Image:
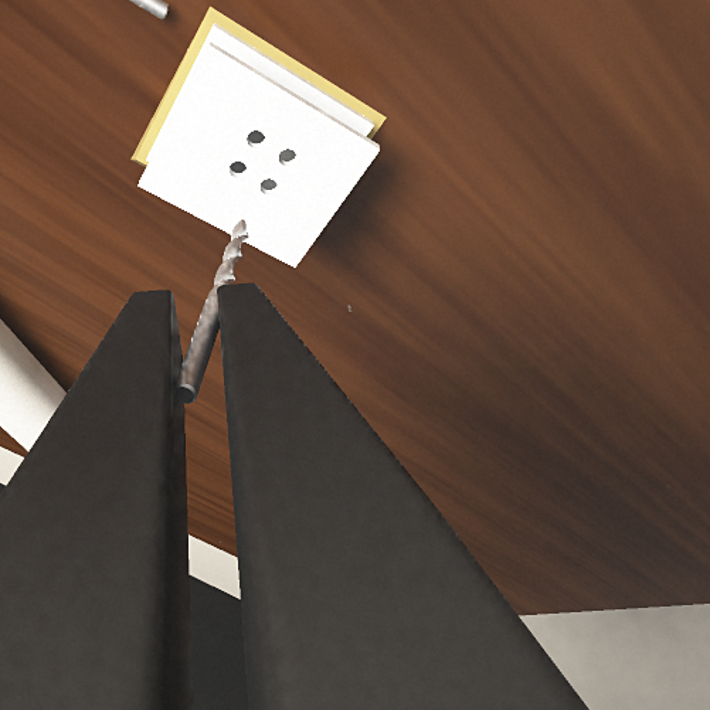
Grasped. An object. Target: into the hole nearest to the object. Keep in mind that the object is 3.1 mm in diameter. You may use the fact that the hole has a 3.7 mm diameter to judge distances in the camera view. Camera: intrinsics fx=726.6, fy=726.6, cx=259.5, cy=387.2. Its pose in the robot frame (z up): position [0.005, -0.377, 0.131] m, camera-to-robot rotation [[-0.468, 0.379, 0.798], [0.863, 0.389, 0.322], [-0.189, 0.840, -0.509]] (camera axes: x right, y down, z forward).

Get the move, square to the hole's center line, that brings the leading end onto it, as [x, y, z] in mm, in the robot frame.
[1.5, -1.2, 0.6]
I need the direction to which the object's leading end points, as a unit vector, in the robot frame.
[0.35, 0.14, -0.93]
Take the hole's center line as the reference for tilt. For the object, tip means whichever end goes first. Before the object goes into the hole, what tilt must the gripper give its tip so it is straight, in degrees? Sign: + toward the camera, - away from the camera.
+4°
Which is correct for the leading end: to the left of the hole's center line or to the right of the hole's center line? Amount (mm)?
right, 1.8 mm
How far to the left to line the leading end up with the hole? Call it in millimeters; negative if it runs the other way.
1.8
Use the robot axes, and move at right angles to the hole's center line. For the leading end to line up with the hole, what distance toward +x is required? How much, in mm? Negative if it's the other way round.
1.5
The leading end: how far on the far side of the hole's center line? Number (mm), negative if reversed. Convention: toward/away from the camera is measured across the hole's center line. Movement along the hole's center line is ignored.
-0.9
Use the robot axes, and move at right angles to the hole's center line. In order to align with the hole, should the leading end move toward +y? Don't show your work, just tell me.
no
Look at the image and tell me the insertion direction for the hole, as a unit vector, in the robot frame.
[0.34, 0.00, -0.94]
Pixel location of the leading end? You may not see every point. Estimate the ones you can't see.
[243, 227]
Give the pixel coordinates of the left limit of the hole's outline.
[228, 169]
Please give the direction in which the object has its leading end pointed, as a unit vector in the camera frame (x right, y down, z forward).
[0.13, -0.59, 0.80]
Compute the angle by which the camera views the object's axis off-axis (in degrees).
26°
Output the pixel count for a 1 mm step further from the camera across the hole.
4.7
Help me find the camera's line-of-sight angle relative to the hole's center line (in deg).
25°
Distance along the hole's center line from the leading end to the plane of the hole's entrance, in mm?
24.7 mm
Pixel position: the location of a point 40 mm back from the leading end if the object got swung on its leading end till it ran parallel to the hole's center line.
[233, 374]
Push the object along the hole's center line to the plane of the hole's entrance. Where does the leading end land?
[247, 166]
